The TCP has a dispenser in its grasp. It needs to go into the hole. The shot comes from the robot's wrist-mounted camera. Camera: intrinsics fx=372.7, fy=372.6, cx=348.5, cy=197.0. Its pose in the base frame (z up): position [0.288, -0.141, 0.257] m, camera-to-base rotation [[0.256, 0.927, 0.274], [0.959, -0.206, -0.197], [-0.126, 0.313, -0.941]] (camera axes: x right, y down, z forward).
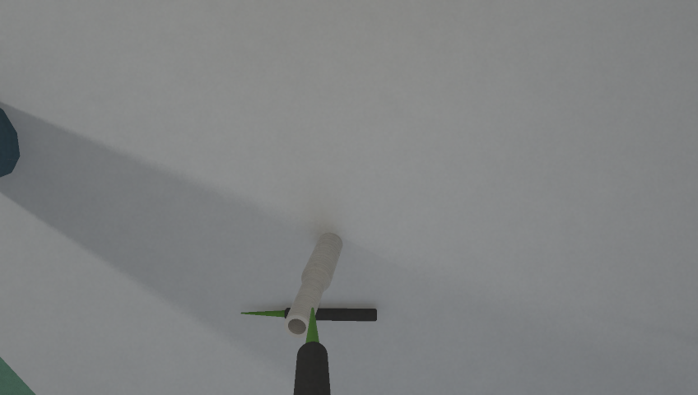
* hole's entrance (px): [297, 326]
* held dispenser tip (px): [312, 308]
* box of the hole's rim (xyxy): [288, 318, 306, 334]
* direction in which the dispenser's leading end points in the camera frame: [-0.09, -0.08, 0.99]
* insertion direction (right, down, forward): [0.13, -0.31, 0.94]
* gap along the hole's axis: 26.3 mm
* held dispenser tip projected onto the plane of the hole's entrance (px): [324, 276]

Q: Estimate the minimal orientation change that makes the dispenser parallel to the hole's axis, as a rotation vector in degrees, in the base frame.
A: [16, 10, 0]

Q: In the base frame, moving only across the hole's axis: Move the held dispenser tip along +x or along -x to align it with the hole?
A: +x

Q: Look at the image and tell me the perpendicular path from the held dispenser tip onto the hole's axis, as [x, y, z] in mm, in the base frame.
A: [25.6, -22.5, 0.0]

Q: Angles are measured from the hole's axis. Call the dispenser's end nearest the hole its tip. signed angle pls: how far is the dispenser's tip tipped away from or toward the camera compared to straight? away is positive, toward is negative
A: +17°

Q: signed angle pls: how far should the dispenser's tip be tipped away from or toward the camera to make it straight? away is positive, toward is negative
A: -17°

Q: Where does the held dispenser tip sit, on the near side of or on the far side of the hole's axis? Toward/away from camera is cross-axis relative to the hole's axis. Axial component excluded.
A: near side

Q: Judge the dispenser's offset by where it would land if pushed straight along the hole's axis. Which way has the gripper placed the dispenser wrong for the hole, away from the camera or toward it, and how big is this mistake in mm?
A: Toward the camera, 33.9 mm.

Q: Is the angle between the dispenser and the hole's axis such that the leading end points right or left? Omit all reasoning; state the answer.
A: left
